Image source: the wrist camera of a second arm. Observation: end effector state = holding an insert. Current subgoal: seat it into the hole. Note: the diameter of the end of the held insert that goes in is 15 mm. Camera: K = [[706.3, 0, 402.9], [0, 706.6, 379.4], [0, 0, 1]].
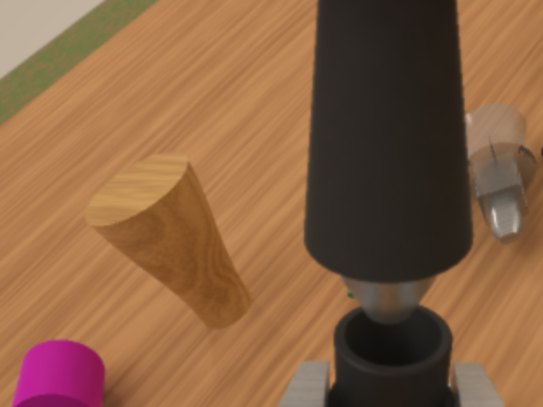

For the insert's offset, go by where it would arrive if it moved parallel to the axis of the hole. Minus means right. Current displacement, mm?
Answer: 0.8 mm
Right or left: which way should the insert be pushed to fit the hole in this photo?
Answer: It should be pushed to the right.
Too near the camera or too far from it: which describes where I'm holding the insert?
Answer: Too near the camera.
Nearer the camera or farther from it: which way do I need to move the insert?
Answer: Farther from it.
